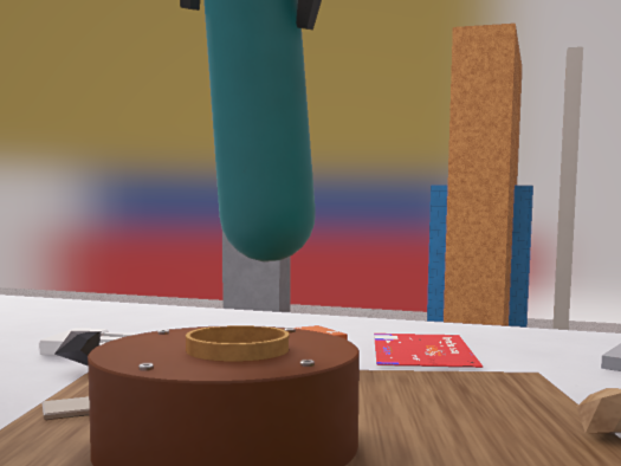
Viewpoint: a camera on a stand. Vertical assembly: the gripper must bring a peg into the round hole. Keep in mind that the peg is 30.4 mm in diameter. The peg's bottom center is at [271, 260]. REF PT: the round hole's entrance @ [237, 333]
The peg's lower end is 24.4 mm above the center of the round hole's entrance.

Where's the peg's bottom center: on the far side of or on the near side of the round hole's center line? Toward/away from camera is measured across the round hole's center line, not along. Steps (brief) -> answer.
Bottom at [271, 260], round hole at [237, 333]
Gap along the axis ≈ 24.4 mm
Pushed straight in, it lands at [271, 336]
Its miss has a component of 3.0 px to the near side
Scale that way ≈ 0.58 px/mm
Offset = 3.0 / 0.58 = 5.2 mm
Answer: Near side

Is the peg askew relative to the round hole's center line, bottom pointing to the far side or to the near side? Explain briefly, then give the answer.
If it were straight, the peg would be seen about 86° from end-on
It's seen about 94° from end-on
Its rear end leans 94 - 86 = 8° to the far side, so its bottom points to the near side
Answer: Near side

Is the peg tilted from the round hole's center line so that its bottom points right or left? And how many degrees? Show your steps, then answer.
Bottom at [271, 260]
50 mm back along its center line: [259, 105]
If it were straight, that would be at [271, 99]
The difference has a component of 11.6 px left
At about 3.2 px/mm, that's 11.6 / 3.2 = 3.6 mm
Its rear end leans asin(3.6 / 50) = 4° that way, so its bottom points right
Answer: 4 degrees right
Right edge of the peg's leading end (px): [280, 260]
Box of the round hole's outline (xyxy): [190, 325, 285, 343]
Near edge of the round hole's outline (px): [236, 343]
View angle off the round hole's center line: 79 degrees
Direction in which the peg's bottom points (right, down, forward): [0.08, 1.00, -0.03]
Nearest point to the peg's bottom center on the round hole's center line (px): [237, 259]
